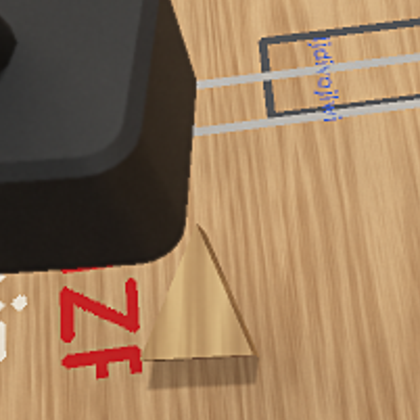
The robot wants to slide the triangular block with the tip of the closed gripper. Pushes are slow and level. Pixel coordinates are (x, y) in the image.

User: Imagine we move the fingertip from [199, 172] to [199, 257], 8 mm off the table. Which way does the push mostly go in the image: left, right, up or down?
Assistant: down

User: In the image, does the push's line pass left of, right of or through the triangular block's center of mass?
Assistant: Through it

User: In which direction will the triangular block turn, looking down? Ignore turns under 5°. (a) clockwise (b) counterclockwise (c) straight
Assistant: c
